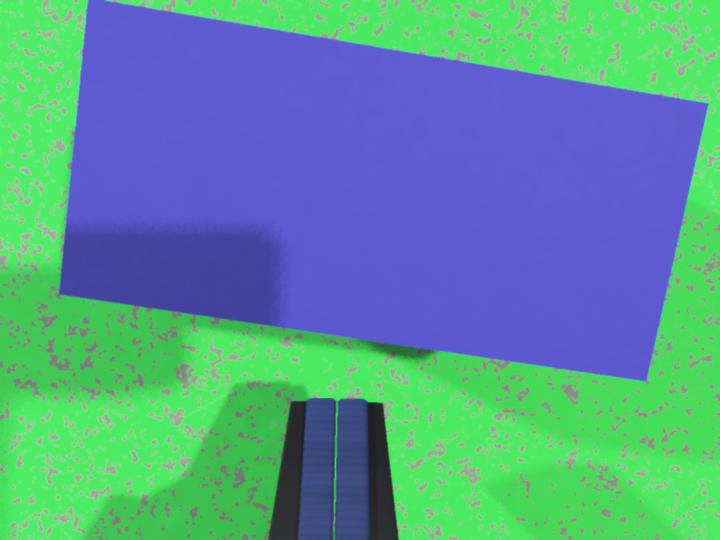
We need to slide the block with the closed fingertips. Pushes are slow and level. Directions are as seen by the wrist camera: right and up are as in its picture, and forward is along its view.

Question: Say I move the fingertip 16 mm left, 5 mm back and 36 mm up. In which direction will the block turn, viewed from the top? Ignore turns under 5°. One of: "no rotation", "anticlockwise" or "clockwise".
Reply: clockwise

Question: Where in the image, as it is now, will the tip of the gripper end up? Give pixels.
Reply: (248, 238)

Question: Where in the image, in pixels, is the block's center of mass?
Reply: (371, 194)

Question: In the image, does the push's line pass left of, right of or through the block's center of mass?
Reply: Left of it
